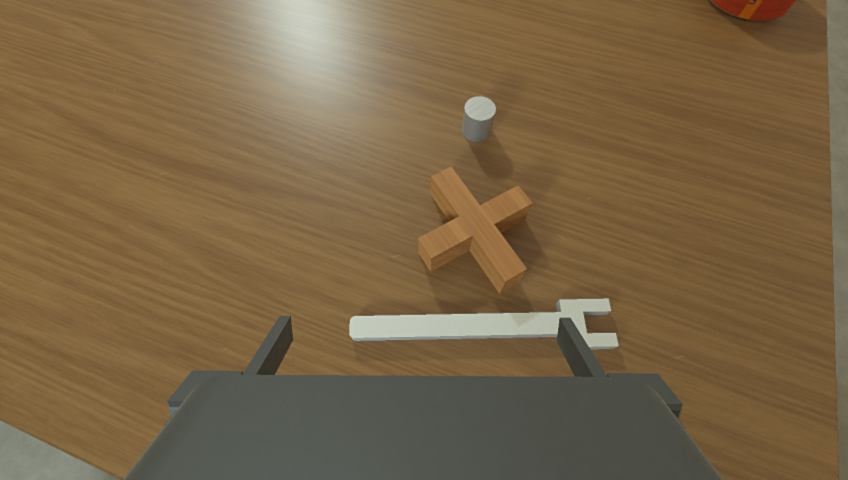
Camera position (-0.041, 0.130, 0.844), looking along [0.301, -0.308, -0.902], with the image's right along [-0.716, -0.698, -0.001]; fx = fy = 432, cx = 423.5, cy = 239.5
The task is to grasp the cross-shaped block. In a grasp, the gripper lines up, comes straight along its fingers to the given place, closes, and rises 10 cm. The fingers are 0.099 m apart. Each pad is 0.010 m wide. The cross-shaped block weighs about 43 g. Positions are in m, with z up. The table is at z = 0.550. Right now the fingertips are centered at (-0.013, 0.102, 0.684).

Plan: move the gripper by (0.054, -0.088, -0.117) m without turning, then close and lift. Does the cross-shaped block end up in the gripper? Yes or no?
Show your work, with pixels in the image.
Open fingertips: (387, 228) and (525, 229)
Their height above the table: 0.017 m
Way in: clear.
The fingers overlap it by 0.017 m from their tips.
Width at the pads: 0.061 m
Once gripped, the pads press on it about 15° from head-on.
Weight: about 43 g
Center of mass: (474, 228)
The pads can hold that.
Answer: Yes

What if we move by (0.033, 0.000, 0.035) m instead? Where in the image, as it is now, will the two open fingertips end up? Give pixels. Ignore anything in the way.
(198, 229) and (505, 231)

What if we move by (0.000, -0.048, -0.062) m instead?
(394, 292) and (579, 293)

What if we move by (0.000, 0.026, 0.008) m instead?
(225, 375) and (517, 377)

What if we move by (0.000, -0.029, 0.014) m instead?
(344, 261) and (615, 263)

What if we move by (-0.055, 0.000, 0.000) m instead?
(394, 439) and (689, 441)

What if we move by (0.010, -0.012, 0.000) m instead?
(300, 288) and (554, 289)

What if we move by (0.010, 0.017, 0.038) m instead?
(188, 311) and (529, 313)

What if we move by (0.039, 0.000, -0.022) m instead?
(251, 278) and (473, 280)
